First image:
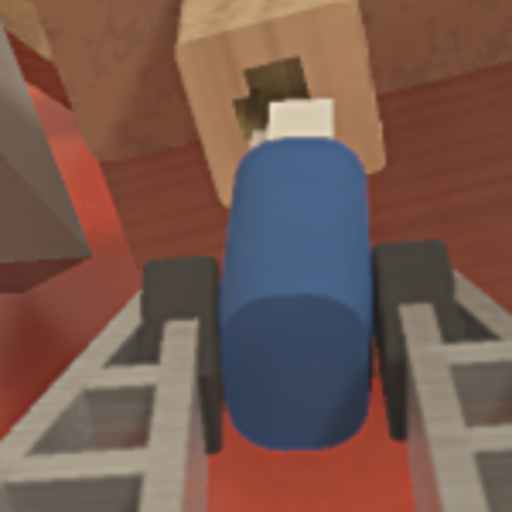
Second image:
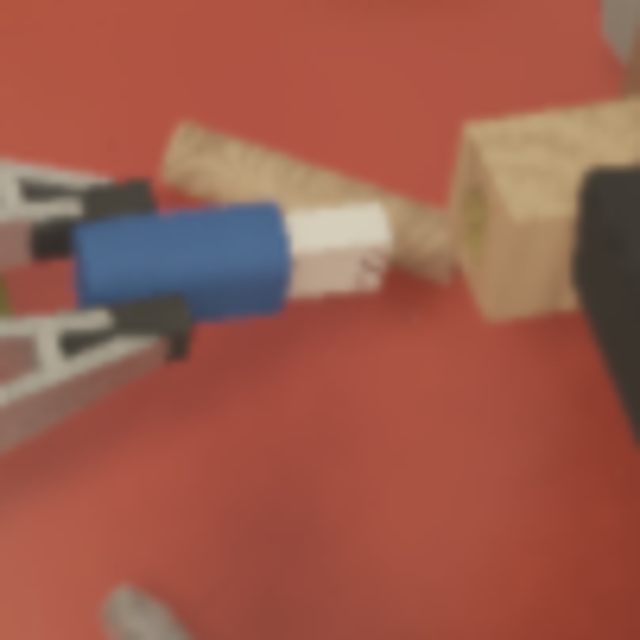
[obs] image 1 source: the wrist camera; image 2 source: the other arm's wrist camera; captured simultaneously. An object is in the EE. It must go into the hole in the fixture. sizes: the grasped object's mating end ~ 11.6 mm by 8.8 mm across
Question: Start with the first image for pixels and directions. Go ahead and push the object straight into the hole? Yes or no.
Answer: No. Tilt the object's back end 2° right, pivoting on its tip. Roll it 11° counterclockwise, as seen from its back end. Shift the object 2 mm left and 2 mm away from the camera. Then guide it straight in.
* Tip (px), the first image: x=304, y=149
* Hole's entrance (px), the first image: x=283, y=109
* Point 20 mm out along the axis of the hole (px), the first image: x=285, y=184
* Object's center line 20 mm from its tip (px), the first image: x=300, y=237
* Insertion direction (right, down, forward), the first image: [0.01, -0.62, 0.78]
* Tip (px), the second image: x=380, y=245
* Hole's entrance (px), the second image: x=476, y=224
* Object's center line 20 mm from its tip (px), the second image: x=246, y=261
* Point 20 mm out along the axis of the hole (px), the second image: x=346, y=245
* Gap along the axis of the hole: 16 mm
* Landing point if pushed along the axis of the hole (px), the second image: x=484, y=228
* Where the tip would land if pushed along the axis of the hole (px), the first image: x=300, y=92

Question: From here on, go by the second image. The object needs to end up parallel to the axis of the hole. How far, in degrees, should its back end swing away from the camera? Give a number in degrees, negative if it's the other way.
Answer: -1
